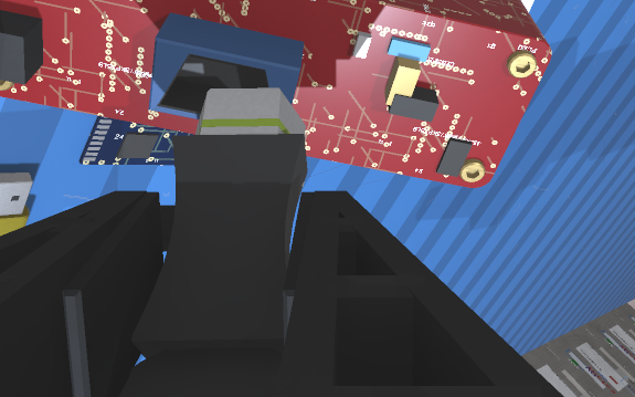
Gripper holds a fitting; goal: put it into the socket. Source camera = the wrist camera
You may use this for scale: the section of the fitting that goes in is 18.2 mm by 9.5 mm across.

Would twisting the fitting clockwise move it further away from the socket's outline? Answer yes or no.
No
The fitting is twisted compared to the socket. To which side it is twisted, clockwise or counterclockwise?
Counterclockwise
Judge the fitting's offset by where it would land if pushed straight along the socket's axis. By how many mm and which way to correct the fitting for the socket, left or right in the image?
4.8 mm left
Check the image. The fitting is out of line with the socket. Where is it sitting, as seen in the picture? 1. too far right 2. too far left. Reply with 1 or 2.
1
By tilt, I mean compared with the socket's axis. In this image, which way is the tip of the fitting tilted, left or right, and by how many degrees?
Left, 7 degrees
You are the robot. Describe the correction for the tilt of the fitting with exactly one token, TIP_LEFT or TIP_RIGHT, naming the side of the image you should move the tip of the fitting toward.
TIP_RIGHT
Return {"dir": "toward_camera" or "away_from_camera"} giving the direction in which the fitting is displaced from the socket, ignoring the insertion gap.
{"dir": "toward_camera"}
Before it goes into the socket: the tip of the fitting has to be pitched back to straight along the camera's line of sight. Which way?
Away from the lens
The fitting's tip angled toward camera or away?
toward
